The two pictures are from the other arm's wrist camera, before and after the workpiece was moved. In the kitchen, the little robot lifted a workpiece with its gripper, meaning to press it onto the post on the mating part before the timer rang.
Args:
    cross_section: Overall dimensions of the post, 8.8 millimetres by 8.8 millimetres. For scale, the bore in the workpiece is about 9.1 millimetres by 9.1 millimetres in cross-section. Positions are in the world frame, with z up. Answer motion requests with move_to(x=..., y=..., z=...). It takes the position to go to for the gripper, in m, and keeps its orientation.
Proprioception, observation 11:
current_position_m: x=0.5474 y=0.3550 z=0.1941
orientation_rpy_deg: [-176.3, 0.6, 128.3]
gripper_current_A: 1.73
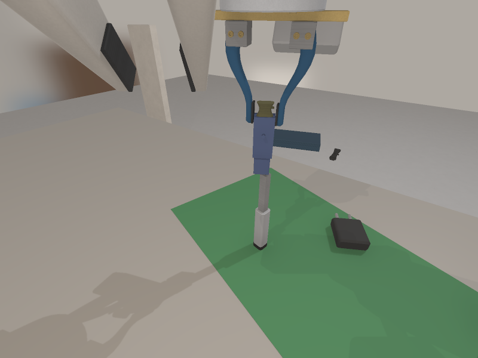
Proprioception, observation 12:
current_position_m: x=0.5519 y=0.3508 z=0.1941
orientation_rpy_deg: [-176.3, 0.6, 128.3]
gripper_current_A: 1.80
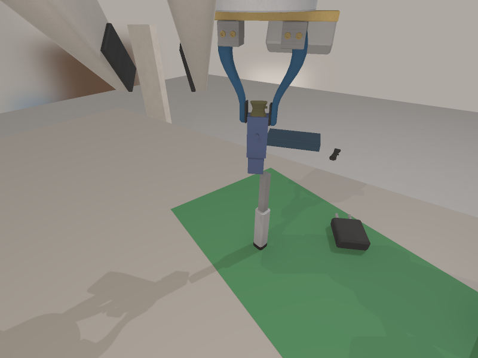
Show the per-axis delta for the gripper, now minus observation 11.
x=0.0045 y=-0.0042 z=0.0000
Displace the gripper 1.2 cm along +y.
move_to(x=0.5519, y=0.3628, z=0.1941)
